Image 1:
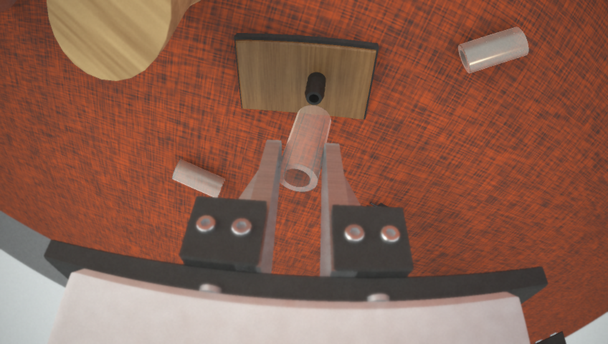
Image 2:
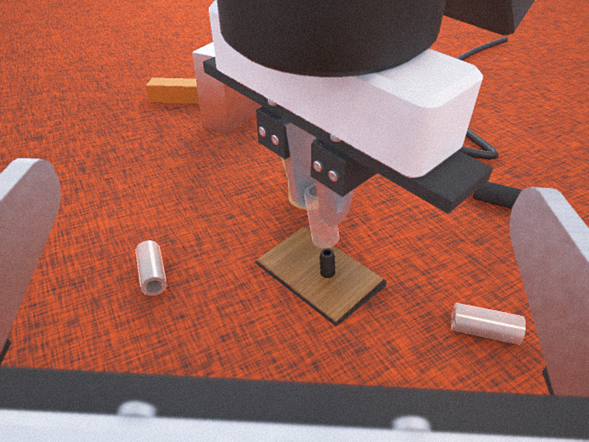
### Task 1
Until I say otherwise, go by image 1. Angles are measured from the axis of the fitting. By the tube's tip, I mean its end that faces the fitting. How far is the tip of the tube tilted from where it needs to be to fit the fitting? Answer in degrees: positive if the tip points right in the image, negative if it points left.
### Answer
+5°
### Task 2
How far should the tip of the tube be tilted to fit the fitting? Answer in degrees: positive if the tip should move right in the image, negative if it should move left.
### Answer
-5°
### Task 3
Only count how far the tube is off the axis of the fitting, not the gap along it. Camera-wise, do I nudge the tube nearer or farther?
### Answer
nearer
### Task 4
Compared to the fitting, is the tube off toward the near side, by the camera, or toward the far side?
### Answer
Toward the far side, 1.5 mm.
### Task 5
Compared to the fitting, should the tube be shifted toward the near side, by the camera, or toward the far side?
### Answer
Toward the near side, 1.5 mm.
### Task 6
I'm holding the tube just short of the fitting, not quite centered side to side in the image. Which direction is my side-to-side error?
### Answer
Rightward.
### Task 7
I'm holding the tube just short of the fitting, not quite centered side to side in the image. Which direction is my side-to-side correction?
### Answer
Leftward.
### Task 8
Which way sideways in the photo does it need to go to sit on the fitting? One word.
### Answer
left
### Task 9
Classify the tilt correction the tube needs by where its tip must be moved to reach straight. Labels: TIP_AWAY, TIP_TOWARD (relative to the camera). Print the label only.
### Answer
TIP_AWAY
